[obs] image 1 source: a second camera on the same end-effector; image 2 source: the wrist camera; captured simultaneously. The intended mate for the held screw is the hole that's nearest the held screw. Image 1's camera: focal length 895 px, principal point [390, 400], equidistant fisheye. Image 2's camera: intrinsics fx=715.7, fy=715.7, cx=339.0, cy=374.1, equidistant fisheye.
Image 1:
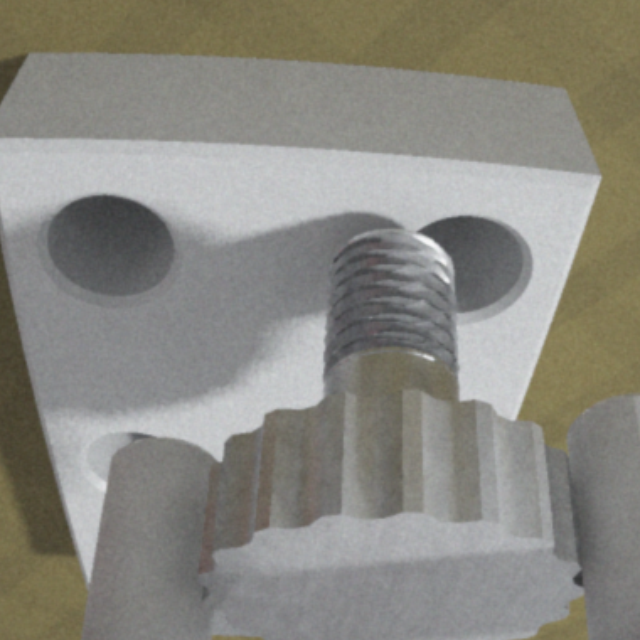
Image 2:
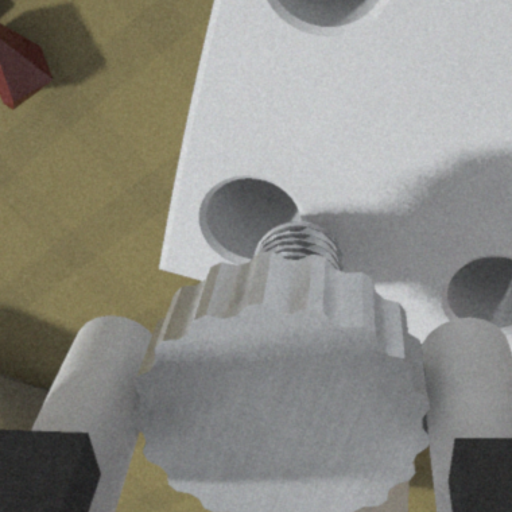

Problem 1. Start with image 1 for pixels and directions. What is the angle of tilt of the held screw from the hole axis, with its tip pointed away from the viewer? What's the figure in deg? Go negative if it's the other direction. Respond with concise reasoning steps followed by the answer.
If it were straight, the held screw would be seen about 41° from end-on
It's seen about 47° from end-on
Its tail end leans 47 - 41 = 6° away from the viewer, so its tip points toward the viewer
So: -6

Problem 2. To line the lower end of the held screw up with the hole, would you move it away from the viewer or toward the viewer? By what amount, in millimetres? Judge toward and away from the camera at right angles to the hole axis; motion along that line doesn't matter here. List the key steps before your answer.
Image 1: tip at [391, 269], hole at [460, 272]
Image 2: tip at [299, 259], hole at [252, 223]
Let g be the gap along the axis, d the offset away from image 1's camera, and s the offset to the right in image 1
s ≈ -8.9 mm
In image 1 it looks -1.9 mm out along the axis: 0.66 g + 0.75 d + 0.04 s = -1.9
In image 2 it looks 3.3 mm out along the axis: 0.56 g - 0.79 d + 0.25 s = 3.3
Solving: g = 3.1 mm, d = -4.8 mm
So: 4.8 mm away

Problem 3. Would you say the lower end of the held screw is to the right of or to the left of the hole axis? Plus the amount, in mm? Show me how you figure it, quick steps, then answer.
Tip at [391, 269], hole at [460, 272]
Gap along the axis ≈ 3.1 mm
Pushed straight in, it lands at [389, 253]
Its miss has a component of 67.7 px to the left
Scale that way ≈ 7.65 px/mm
Offset = 67.7 / 7.65 = 8.8 mm
So: 8.8 mm left

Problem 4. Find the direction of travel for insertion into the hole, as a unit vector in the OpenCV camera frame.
[-0.06, -0.75, 0.65]

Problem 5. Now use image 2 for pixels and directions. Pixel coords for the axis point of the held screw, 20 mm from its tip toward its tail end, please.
[291, 323]

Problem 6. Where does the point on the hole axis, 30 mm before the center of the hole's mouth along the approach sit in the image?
[215, 334]

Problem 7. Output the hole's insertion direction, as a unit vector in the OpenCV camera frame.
[0.09, -0.70, 0.71]

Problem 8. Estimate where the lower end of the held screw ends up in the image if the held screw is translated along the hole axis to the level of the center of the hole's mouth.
[301, 249]
